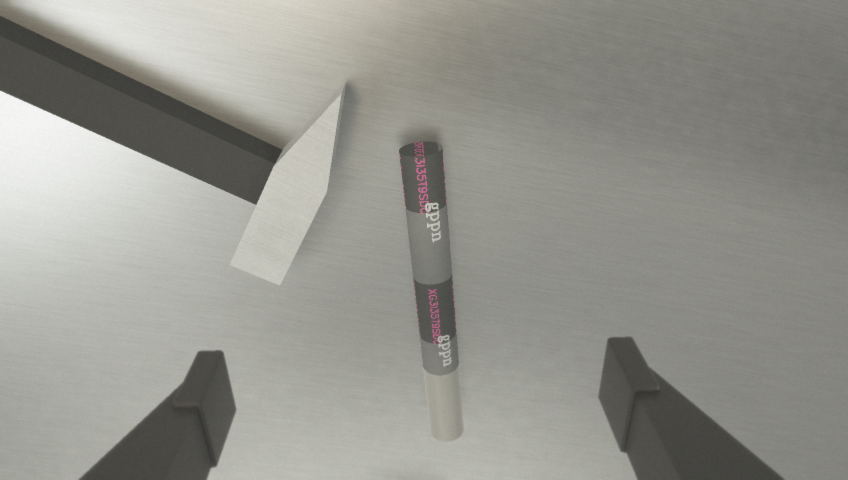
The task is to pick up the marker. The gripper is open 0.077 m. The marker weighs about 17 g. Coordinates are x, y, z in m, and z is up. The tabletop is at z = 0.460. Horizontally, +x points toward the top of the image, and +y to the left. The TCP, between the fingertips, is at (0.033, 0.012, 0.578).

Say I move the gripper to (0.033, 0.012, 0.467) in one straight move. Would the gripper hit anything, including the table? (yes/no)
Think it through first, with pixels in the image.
Path of the gripper's tip: (417, 374) to (411, 175)
Height above the table: 0.118 m to 0.007 m
After 0.099 m, a finger hits the hammer at (303, 211).
Answer: yes

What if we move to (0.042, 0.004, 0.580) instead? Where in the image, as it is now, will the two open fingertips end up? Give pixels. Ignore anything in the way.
(264, 352) and (651, 339)

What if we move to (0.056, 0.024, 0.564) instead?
(176, 250) and (543, 239)

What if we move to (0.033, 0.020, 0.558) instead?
(218, 324) and (543, 313)

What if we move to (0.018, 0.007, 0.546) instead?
(291, 342) and (578, 333)

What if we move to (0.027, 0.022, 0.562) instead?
(211, 356) and (538, 345)

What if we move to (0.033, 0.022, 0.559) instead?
(208, 325) and (535, 314)
